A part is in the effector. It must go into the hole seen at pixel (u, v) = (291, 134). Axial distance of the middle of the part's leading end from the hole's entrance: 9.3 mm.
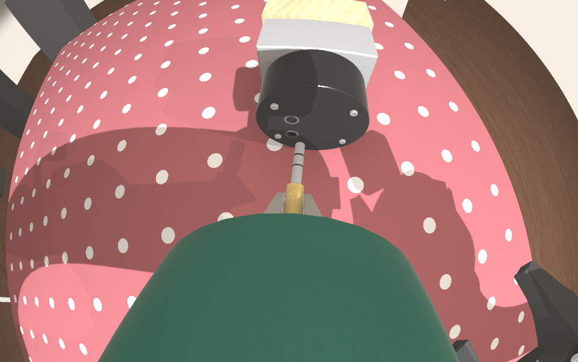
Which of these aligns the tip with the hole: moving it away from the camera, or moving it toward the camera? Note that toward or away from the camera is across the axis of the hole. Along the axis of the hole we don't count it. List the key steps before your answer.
Tip at (300, 143), hole at (291, 134)
Gap along the axis ≈ 9.3 mm
Pushed straight in, it lands at (301, 131)
Its miss has a component of 3.4 px toward the camera
Scale that way ≈ 0.74 px/mm
Offset = 3.4 / 0.74 = 4.6 mm
Answer: away
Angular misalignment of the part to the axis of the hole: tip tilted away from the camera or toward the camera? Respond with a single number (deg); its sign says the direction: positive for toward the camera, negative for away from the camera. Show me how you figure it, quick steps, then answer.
If it were straight, the part would be seen about 62° from end-on
It's seen about 60° from end-on
Its rear end leans 62 - 60 = 2° toward the camera, so its tip points away from the camera
Answer: -2
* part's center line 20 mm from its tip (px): (297, 170)
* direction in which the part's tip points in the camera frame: [0.12, -0.93, 0.35]
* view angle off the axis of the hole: 59 degrees
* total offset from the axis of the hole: 7.8 mm
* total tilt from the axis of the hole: 2 degrees
